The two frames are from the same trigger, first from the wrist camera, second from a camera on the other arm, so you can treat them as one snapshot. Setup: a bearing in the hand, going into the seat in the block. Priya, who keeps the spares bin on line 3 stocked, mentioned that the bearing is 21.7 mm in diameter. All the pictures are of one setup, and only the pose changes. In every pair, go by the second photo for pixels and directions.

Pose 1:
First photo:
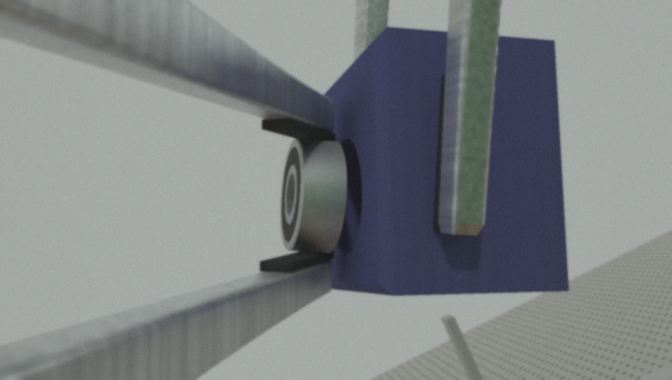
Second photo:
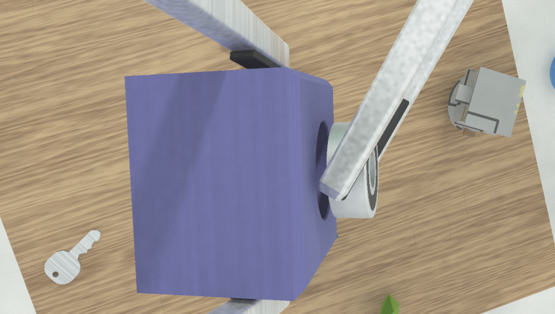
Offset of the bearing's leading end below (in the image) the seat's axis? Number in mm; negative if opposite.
0
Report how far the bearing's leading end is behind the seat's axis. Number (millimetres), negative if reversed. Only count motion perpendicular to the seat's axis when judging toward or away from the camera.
0
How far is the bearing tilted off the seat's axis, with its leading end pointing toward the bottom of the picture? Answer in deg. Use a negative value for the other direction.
0
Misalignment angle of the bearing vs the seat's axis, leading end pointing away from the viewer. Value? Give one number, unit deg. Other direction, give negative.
3
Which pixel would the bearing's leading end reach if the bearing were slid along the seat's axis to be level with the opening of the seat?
[324, 170]

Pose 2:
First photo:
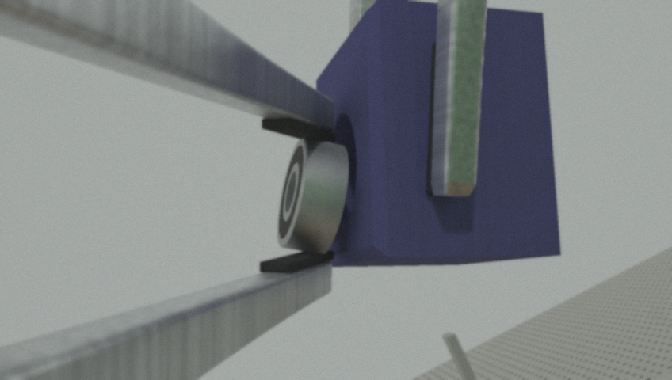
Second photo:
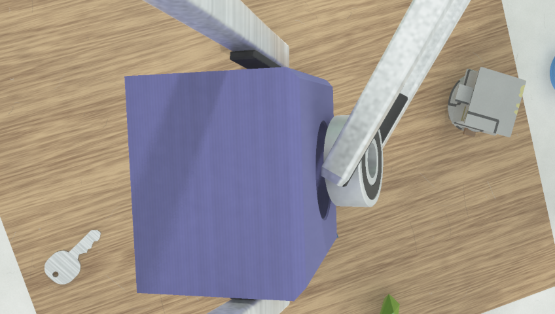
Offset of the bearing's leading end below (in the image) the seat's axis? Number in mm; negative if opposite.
-2
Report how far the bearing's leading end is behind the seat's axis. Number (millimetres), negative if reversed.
6
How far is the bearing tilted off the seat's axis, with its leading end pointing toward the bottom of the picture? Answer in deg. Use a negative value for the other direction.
0
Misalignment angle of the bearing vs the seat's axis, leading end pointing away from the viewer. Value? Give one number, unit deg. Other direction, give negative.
10
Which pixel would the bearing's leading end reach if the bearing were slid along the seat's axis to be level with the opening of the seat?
[328, 160]

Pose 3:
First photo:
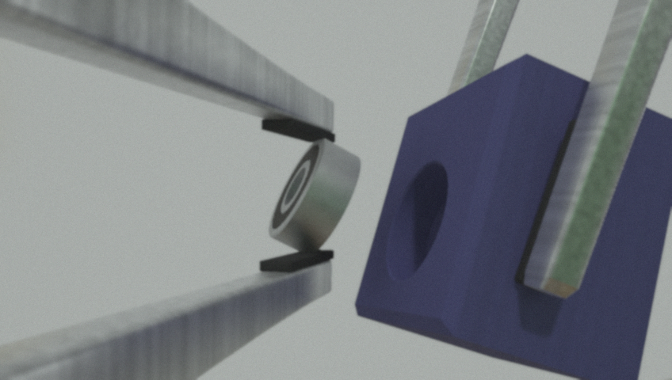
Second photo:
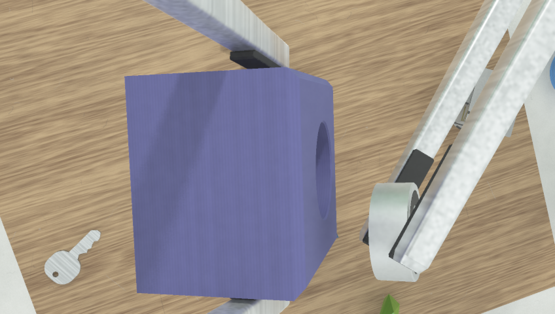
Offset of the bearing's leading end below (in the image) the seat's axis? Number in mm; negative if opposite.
14
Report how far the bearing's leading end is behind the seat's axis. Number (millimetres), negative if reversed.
2
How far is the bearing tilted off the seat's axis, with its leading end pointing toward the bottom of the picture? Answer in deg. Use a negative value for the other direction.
0
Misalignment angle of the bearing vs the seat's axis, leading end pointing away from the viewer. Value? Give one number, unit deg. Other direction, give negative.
8
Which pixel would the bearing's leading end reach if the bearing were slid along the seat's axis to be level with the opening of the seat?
[326, 230]

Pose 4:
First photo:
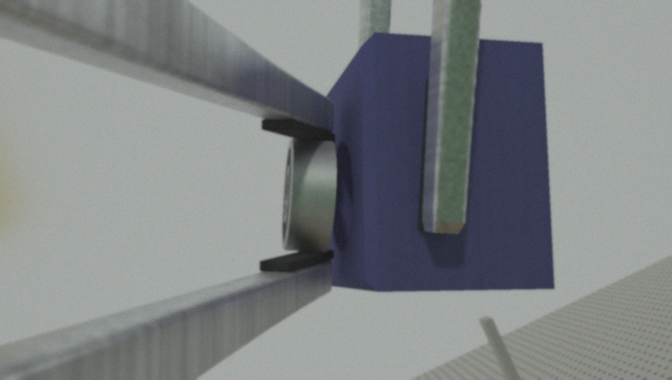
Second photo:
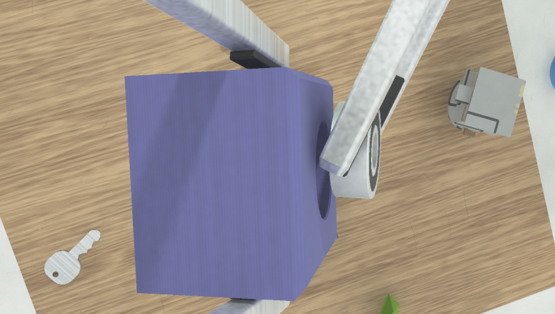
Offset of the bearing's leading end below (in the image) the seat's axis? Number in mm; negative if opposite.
-5
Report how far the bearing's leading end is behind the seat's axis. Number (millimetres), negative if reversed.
0
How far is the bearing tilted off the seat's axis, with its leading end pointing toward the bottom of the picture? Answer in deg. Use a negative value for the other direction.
-4
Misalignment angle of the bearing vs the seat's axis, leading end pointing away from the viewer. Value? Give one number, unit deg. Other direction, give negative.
3
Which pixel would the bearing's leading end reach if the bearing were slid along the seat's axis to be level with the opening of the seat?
[324, 149]

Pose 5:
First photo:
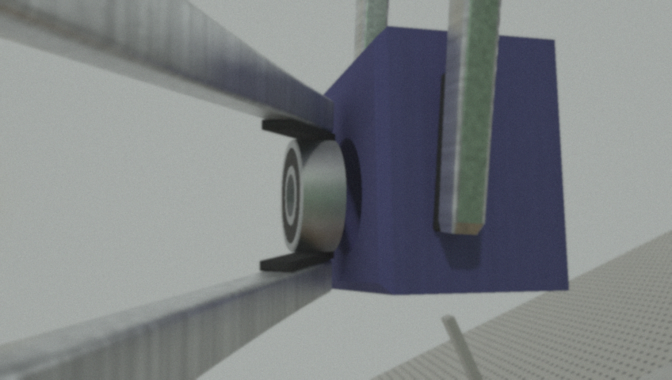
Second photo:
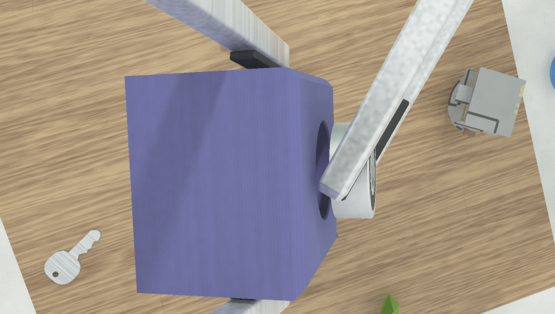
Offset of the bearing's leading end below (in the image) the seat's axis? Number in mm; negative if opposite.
0
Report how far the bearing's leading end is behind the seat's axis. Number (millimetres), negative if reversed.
0
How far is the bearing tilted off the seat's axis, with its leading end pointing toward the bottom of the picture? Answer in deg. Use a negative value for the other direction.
0
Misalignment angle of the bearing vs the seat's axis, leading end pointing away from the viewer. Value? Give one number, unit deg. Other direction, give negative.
0
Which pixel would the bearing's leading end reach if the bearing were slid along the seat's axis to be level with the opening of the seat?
[324, 170]
